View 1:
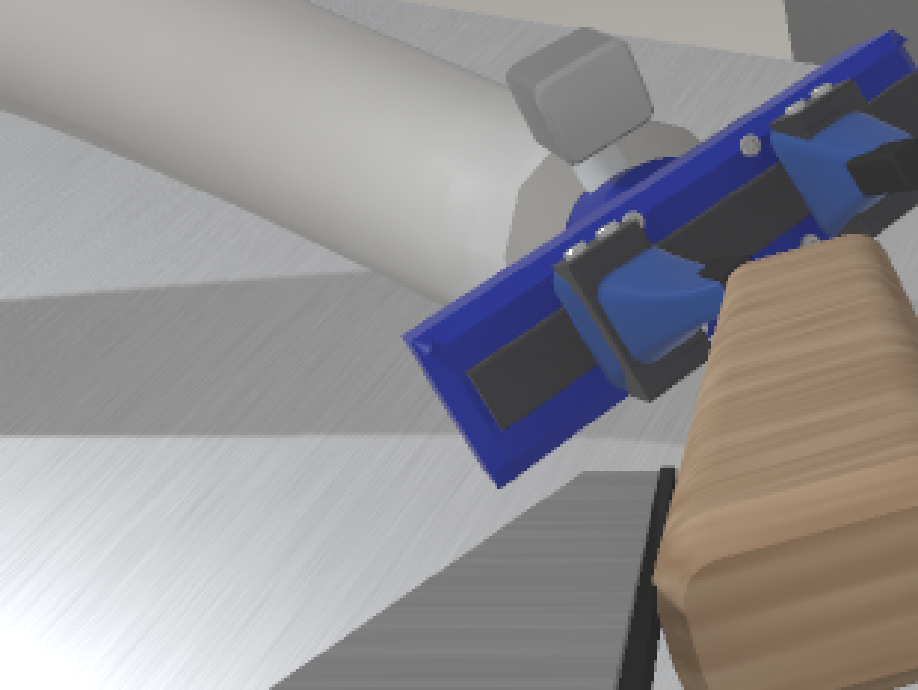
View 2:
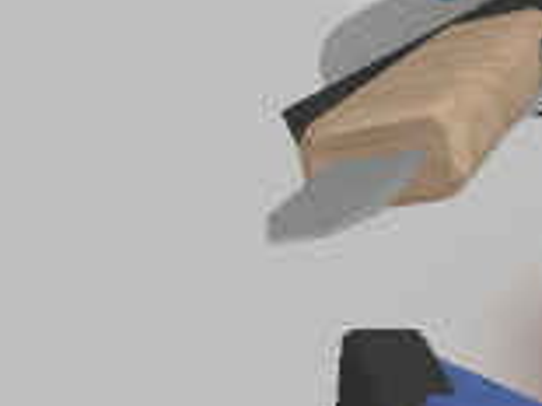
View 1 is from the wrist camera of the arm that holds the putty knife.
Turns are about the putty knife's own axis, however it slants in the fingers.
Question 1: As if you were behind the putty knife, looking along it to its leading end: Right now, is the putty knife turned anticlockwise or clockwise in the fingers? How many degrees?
16° anticlockwise

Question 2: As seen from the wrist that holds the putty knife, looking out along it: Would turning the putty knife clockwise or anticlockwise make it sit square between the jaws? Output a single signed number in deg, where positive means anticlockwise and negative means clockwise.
-16

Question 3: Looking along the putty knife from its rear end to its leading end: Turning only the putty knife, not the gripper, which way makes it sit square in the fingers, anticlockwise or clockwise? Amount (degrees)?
16° clockwise

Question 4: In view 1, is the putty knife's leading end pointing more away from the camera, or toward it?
Away
